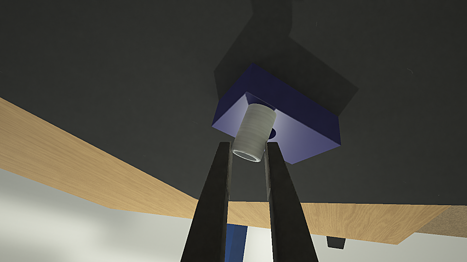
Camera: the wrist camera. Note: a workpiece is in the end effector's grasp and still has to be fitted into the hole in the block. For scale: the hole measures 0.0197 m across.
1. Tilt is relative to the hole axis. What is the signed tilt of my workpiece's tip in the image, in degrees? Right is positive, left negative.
11.8°
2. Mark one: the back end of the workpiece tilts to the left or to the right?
left
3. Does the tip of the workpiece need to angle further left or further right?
Further left
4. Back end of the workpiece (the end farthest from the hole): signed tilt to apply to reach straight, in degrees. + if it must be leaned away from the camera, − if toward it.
-15.1°
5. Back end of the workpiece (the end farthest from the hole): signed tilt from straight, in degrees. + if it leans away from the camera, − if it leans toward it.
15.1°
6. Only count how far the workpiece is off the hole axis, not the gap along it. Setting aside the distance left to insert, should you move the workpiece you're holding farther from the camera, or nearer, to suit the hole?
Farther
